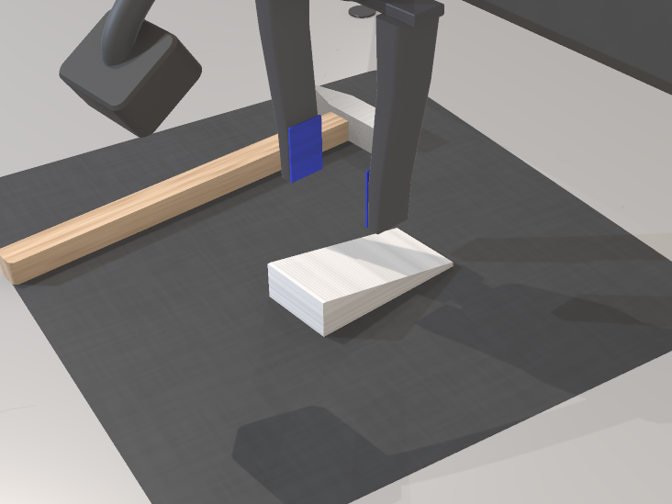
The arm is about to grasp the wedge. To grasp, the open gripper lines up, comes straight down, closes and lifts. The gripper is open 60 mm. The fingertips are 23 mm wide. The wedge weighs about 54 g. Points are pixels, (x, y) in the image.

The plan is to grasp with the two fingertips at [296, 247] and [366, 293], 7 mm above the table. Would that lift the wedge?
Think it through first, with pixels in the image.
Way in: a finger hits the wedge at [351, 286].
Answer: No.
